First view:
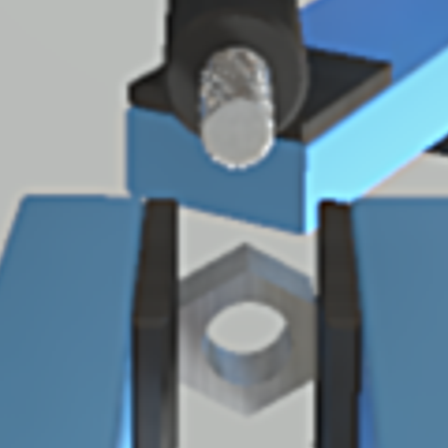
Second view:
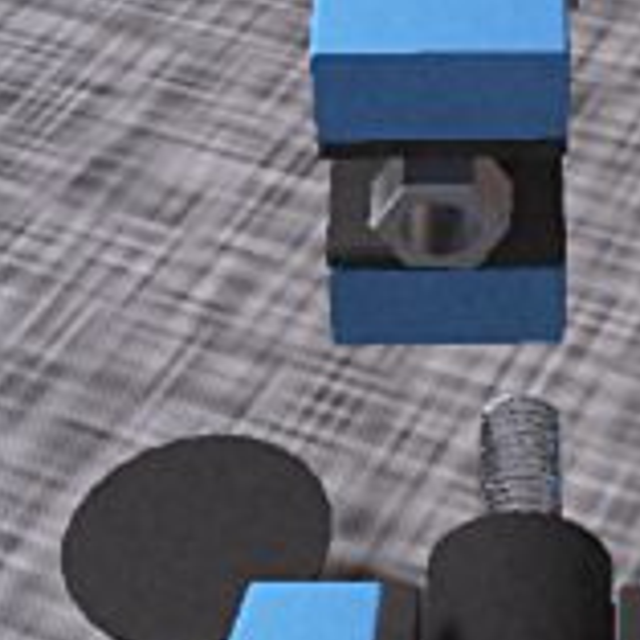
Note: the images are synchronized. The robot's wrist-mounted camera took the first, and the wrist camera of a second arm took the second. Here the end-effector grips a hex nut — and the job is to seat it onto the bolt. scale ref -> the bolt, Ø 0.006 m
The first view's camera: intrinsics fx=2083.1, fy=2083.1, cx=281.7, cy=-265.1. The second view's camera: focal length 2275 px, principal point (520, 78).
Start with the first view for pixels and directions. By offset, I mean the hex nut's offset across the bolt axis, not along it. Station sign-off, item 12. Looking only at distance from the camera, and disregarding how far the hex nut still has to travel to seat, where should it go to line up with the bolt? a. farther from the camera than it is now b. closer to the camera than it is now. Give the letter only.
b
